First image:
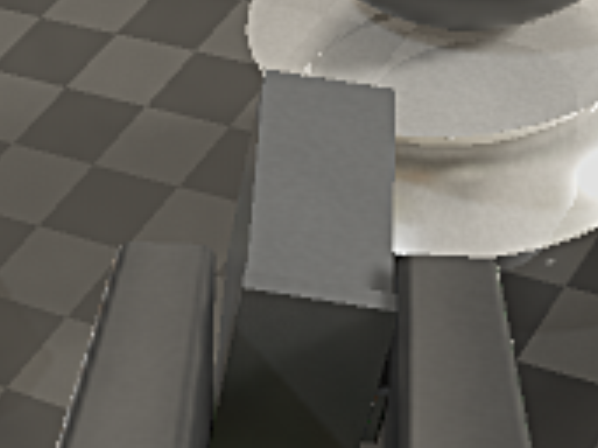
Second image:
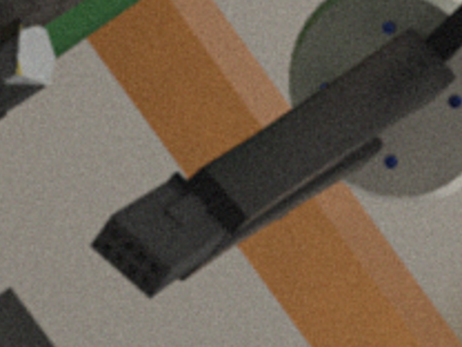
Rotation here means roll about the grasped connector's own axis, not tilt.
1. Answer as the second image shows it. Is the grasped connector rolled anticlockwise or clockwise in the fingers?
Anticlockwise
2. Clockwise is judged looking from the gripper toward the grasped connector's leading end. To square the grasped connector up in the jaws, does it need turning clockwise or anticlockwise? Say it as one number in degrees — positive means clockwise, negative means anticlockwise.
-8
